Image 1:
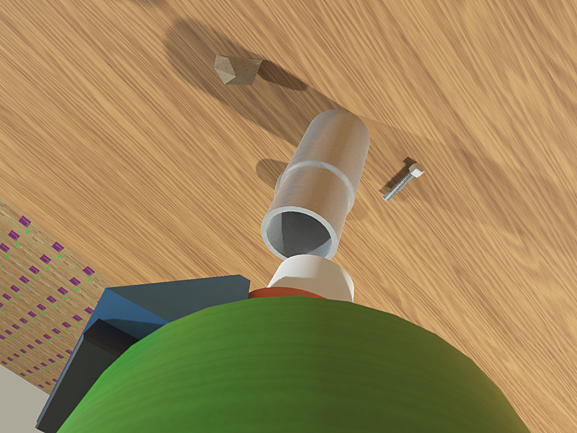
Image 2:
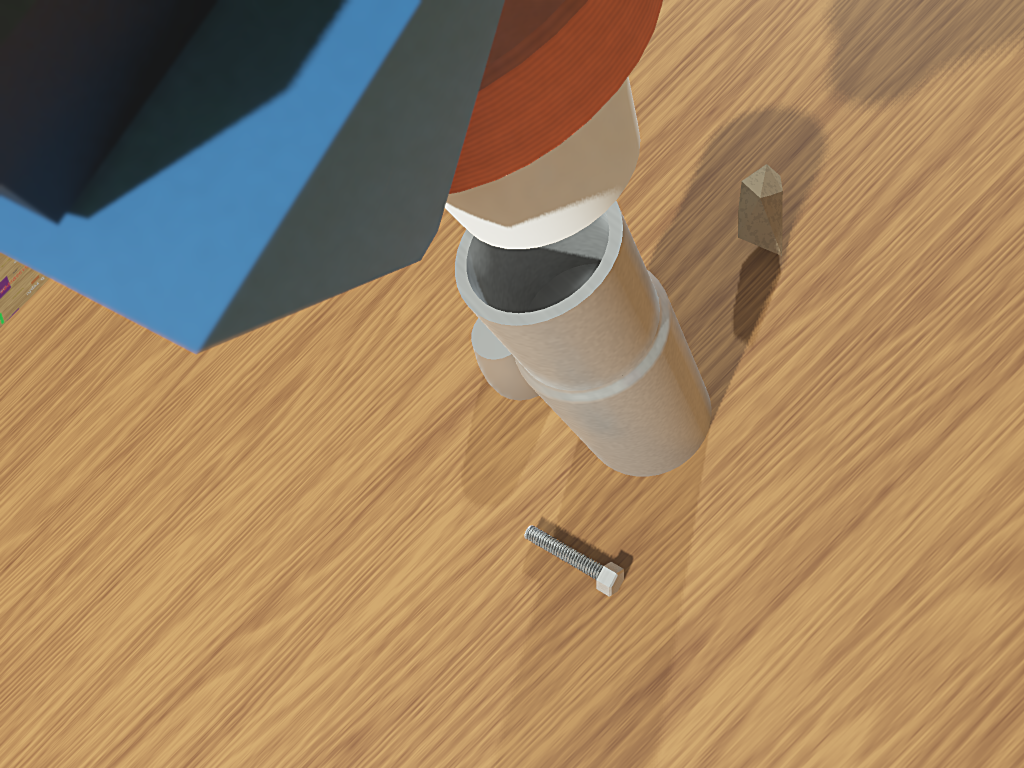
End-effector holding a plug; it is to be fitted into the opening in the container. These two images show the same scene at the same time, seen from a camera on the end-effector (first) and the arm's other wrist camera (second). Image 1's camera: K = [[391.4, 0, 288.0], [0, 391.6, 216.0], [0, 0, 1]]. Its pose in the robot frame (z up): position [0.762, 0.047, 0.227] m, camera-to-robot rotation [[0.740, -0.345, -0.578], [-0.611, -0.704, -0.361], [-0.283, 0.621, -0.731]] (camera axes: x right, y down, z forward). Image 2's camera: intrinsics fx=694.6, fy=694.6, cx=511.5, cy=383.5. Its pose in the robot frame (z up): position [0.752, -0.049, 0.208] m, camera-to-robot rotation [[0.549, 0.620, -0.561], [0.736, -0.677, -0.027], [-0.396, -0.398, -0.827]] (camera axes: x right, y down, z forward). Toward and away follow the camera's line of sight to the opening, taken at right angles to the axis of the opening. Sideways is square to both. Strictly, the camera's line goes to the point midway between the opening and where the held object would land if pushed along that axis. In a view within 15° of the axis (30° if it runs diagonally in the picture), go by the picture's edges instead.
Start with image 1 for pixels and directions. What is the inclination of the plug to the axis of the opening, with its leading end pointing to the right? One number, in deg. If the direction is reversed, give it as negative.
0

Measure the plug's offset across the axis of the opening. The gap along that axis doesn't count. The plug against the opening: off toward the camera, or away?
toward the camera

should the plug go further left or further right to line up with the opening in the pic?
further left

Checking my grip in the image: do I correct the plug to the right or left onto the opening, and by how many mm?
Left, 12 mm

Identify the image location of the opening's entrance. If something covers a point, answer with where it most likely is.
(298, 238)

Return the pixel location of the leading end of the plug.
(314, 283)

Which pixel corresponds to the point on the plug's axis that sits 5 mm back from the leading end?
(311, 293)

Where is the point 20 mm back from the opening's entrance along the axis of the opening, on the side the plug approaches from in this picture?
(286, 268)

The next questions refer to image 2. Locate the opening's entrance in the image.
(534, 245)

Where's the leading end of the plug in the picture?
(542, 165)

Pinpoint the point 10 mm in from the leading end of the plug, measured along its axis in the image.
(515, 115)

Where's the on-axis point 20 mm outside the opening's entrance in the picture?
(494, 184)

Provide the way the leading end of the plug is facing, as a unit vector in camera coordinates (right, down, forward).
[0.40, 0.40, 0.83]

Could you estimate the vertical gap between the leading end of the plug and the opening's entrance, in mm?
38

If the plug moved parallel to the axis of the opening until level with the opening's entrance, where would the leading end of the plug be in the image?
(615, 298)

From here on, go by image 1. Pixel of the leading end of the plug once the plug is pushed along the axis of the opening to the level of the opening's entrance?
(335, 217)
